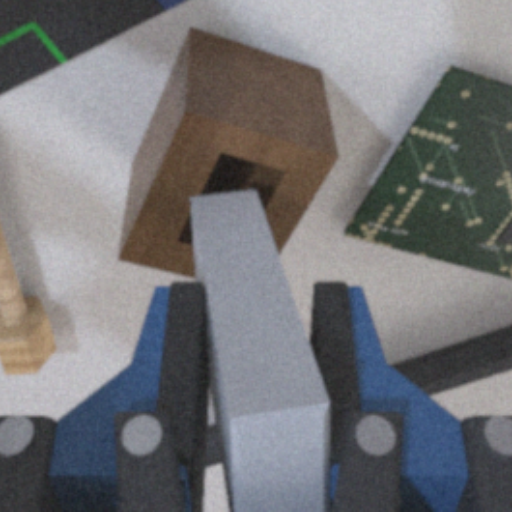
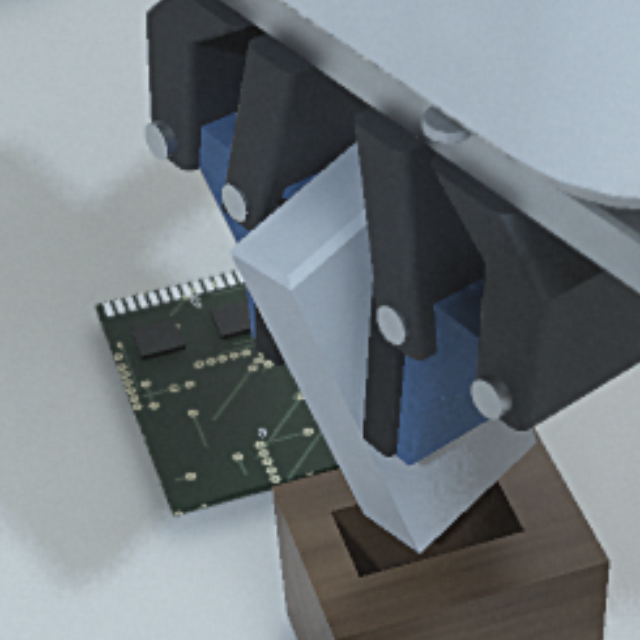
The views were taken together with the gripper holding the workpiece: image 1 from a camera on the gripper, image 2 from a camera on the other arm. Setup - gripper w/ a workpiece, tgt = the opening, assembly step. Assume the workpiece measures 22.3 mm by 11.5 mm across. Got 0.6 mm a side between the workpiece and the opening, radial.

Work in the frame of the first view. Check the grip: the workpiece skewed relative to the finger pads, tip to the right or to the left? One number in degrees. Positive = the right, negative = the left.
-10
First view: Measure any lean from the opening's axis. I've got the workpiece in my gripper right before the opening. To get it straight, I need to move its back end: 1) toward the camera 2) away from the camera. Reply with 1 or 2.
2
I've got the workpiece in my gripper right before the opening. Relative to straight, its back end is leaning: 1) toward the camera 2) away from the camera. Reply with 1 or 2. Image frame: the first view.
1
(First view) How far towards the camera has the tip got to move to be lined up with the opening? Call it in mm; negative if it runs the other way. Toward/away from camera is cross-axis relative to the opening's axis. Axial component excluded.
3.8
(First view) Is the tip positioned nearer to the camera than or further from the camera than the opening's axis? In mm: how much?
further, 3.8 mm
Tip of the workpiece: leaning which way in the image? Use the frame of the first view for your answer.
Left
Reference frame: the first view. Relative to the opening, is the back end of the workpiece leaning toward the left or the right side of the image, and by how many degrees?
Toward the right side, 7 degrees
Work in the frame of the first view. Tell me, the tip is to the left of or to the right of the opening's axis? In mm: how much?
left, 0.9 mm
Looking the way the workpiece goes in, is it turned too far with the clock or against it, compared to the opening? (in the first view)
Against it
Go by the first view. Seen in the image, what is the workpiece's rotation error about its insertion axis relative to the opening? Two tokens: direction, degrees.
anticlockwise 23
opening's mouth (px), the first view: [230, 207]
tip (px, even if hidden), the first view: [225, 245]
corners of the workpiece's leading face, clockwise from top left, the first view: [195, 198], [249, 192], [253, 289], [202, 296]
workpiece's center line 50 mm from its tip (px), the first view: [281, 482]
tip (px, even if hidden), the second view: [452, 482]
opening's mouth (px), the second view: [427, 521]
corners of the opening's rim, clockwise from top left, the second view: [330, 511], [491, 468], [524, 531], [359, 577]
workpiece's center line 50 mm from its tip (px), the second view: [332, 211]
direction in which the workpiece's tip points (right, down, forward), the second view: [0.28, 0.59, 0.76]
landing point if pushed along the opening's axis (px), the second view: [452, 510]
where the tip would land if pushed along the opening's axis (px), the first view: [225, 222]
